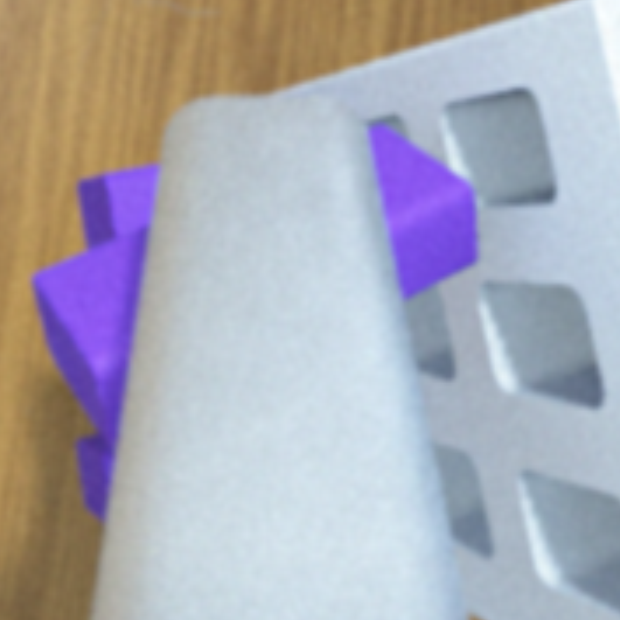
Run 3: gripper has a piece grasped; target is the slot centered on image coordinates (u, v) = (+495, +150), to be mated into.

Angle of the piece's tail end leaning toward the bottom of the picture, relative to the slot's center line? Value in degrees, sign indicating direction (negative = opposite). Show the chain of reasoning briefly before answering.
Leading end at (426, 190)
30 mm back along its center line: (142, 325)
If it were straight, that would be at (125, 254)
The difference has a component of 74.2 px toward the bottom of the picture
At about 12.33 px/mm, that's 74.2 / 12.33 = 6.0 mm
Its tail end leans asin(6.0 / 30) = 12° that way, so its leading end points toward the top of the picture
So: 12
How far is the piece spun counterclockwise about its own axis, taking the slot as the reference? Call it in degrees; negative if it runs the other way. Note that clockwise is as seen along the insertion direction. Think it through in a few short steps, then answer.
Across its leading end, its midline runs from (423, 148) to (430, 230)
Matched to the slot, that would run from (408, 144) to (445, 237)
So it's rolled about 31° clockwise
So: -31
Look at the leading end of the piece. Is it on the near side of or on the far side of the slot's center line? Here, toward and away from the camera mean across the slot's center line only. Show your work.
Leading end at (426, 190), slot at (495, 150)
Gap along the axis ≈ 4.2 mm
Pushed straight in, it lands at (463, 182)
Its miss has a component of 38.7 px to the far side
Scale that way ≈ 6.01 px/mm
Offset = 38.7 / 6.01 = 6.4 mm
So: far side
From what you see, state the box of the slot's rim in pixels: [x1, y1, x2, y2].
[437, 83, 562, 210]
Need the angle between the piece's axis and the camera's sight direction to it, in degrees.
61
